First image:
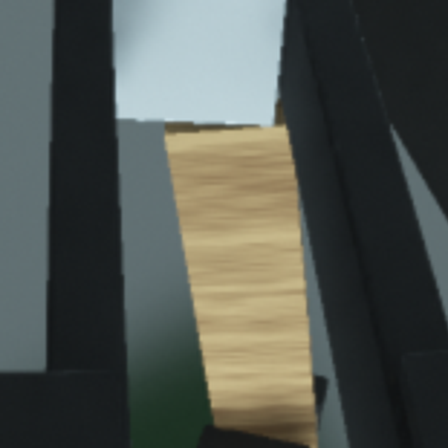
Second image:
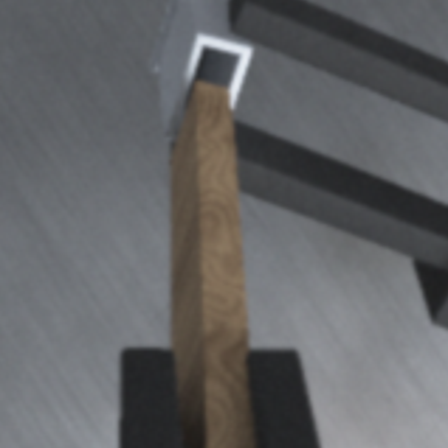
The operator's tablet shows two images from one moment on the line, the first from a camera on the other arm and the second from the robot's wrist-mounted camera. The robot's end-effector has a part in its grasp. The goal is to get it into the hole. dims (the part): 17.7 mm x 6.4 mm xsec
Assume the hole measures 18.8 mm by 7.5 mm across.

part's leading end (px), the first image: [227, 114]
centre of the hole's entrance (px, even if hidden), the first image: [193, 99]
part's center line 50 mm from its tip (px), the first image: [256, 343]
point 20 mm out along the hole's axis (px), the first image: [187, 204]
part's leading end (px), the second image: [199, 123]
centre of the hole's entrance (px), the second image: [207, 94]
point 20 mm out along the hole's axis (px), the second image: [215, 139]
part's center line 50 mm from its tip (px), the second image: [206, 304]
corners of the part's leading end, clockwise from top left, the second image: [195, 80], [229, 88], [203, 164], [170, 157]
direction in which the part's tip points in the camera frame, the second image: [-0.01, -0.64, 0.77]
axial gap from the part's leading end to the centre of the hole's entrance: 3 mm
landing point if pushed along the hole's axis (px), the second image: [198, 117]
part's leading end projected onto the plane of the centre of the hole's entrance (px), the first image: [228, 100]

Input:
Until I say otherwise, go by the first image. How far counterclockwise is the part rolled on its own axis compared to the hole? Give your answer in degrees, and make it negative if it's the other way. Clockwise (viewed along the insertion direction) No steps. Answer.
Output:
1

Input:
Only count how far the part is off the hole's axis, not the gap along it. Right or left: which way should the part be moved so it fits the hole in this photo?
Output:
left

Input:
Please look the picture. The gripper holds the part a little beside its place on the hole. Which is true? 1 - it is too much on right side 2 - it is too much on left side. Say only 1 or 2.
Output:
1

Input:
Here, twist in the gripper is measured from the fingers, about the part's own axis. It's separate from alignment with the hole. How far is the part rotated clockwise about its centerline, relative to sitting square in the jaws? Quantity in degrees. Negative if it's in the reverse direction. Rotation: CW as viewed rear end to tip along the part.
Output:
12
